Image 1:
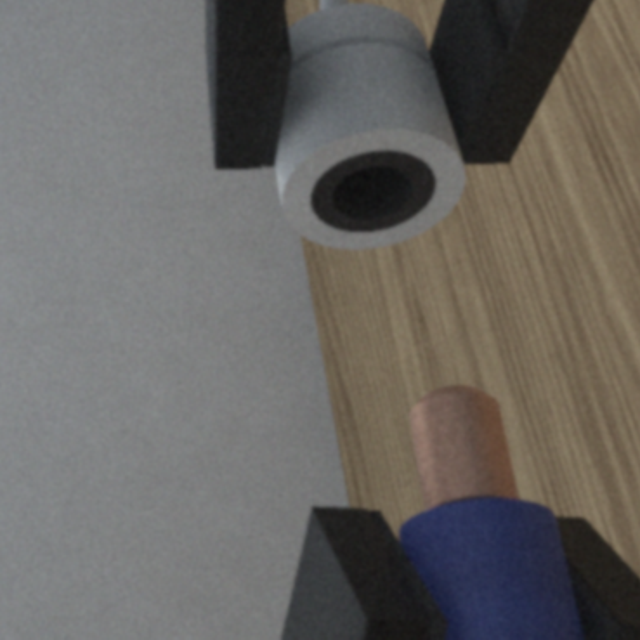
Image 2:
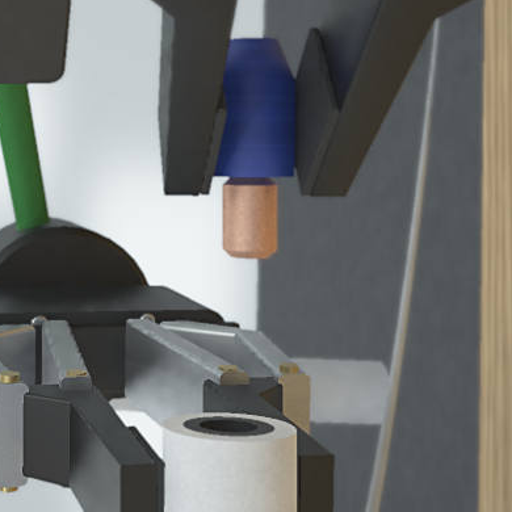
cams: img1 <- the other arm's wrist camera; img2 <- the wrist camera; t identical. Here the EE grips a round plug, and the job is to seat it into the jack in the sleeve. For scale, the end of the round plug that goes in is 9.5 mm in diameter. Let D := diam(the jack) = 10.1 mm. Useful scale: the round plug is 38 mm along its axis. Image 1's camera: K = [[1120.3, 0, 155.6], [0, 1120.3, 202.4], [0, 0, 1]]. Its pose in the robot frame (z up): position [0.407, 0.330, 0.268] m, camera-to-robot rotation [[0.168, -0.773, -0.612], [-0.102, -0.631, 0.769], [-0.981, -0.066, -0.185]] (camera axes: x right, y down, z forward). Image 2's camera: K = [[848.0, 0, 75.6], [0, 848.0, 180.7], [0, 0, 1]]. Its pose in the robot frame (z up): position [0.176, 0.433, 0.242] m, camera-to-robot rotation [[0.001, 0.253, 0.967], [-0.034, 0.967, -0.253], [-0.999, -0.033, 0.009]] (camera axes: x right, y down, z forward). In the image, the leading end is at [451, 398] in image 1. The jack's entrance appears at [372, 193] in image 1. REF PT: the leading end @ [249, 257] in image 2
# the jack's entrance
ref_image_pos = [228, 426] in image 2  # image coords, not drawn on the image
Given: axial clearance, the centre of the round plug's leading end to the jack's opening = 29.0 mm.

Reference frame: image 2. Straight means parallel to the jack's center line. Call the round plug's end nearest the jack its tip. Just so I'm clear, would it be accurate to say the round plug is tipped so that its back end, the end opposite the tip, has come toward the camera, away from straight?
Yes

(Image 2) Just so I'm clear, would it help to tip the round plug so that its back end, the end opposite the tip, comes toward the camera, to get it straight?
No
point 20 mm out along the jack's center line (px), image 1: [403, 327]
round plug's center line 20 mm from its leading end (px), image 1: [487, 586]
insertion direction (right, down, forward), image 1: [-0.05, -0.76, 0.65]
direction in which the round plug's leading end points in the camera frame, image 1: [-0.02, -0.81, 0.58]
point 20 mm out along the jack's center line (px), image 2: [228, 308]
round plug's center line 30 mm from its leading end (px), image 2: [249, 84]
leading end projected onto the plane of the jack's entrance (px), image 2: [249, 426]
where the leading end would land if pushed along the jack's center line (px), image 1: [400, 195]
